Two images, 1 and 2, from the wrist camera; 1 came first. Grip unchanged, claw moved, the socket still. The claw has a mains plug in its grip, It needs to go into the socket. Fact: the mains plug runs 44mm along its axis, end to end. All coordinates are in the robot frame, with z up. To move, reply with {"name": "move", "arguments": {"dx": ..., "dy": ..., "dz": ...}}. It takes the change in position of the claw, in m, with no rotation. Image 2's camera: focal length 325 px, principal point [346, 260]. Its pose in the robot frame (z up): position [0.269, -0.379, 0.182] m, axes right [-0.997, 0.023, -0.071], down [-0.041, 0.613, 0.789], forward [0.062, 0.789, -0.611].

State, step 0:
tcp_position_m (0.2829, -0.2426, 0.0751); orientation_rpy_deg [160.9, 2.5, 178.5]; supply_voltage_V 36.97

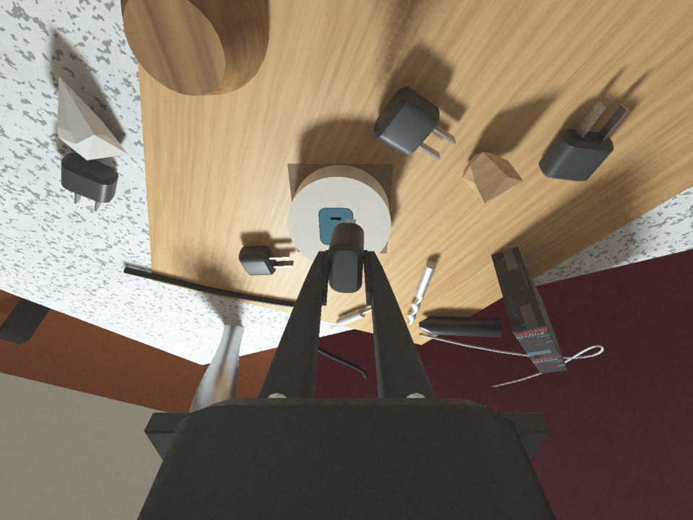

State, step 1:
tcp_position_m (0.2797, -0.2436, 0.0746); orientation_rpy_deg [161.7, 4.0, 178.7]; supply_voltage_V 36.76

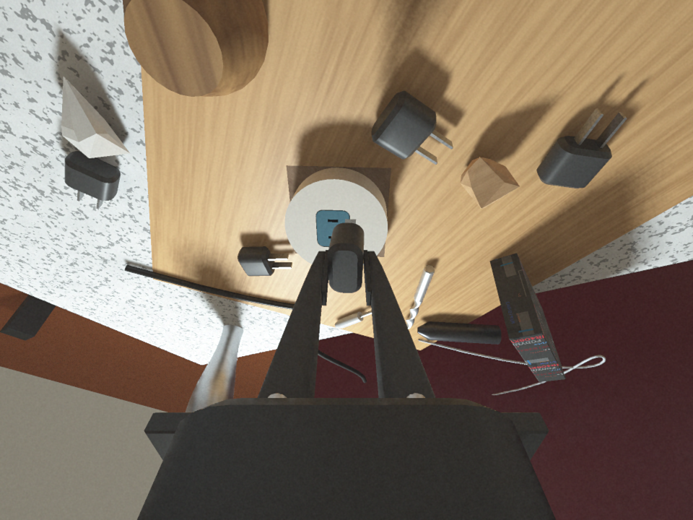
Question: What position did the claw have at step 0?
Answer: (0.2829, -0.2426, 0.0751)
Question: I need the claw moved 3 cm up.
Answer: {"name": "move", "arguments": {"dx": 0.0000, "dy": 0.0000, "dz": 0.0300}}
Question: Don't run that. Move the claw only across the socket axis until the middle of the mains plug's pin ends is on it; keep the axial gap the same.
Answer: {"name": "move", "arguments": {"dx": 0.0130, "dy": 0.0106, "dz": 0.0035}}
